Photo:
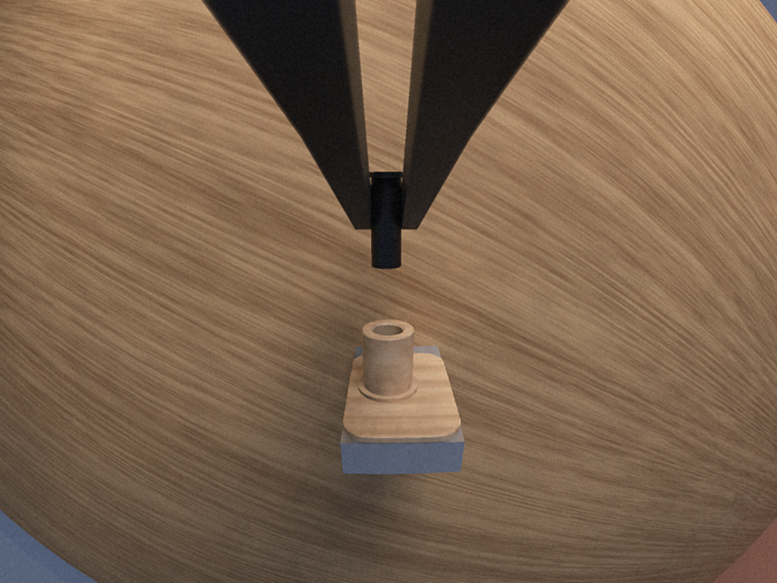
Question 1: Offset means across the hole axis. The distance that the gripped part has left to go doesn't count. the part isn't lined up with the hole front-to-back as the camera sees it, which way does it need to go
forward, toward the camera

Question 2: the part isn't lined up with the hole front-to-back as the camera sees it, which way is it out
back, away from the camera

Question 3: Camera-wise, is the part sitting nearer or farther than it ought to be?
farther
